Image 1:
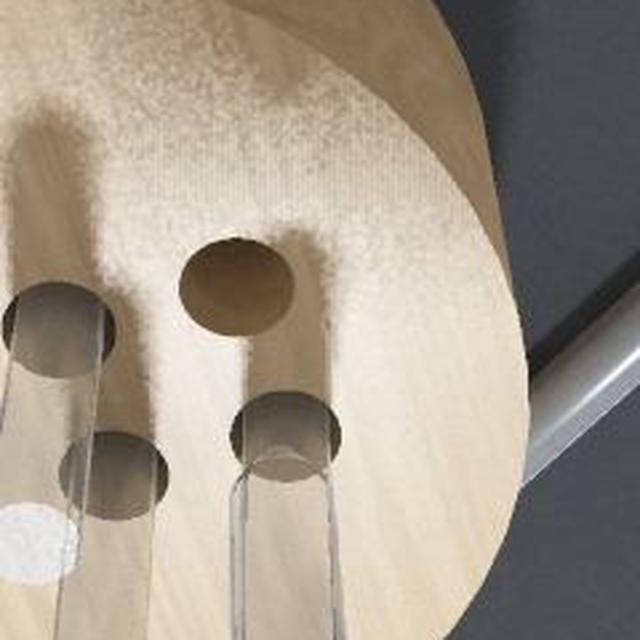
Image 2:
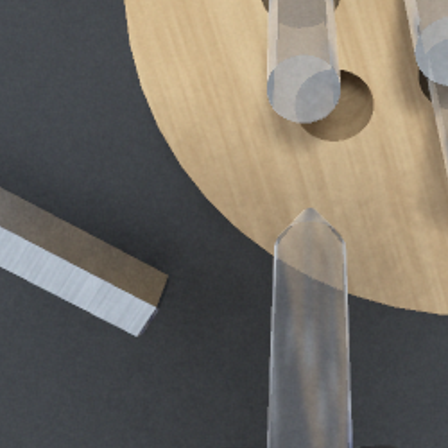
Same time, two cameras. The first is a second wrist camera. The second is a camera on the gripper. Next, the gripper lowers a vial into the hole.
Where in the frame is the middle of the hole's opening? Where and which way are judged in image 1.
(236, 288)
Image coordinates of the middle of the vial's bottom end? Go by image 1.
(279, 456)
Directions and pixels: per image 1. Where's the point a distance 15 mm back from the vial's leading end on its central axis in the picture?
(284, 557)
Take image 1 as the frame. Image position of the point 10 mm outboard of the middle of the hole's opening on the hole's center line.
(235, 349)
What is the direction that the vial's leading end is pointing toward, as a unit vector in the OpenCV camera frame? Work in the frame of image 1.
[-0.02, -0.42, 0.91]
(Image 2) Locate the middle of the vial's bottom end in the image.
(310, 215)
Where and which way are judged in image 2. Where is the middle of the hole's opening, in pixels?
(334, 105)
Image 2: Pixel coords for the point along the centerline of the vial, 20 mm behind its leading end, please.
(310, 322)
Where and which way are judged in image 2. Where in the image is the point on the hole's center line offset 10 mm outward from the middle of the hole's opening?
(336, 138)
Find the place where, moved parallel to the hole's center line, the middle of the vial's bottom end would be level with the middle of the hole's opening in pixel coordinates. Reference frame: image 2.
(307, 115)
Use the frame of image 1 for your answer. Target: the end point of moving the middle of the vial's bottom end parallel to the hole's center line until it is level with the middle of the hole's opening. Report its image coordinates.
(276, 274)
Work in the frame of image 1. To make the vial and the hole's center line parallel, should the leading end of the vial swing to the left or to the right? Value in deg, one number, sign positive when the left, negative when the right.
-1
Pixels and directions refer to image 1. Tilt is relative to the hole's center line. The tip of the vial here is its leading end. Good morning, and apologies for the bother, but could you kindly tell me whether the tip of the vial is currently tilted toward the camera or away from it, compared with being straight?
Away
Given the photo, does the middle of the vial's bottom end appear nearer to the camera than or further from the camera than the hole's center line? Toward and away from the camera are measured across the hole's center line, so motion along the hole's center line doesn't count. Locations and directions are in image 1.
Nearer
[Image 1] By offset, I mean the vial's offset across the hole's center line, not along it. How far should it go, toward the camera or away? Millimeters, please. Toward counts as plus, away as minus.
-1.4 mm
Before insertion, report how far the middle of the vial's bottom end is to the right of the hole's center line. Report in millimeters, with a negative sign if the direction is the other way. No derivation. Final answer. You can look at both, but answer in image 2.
-3.6
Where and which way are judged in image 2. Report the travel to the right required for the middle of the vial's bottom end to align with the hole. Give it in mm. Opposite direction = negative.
3.6
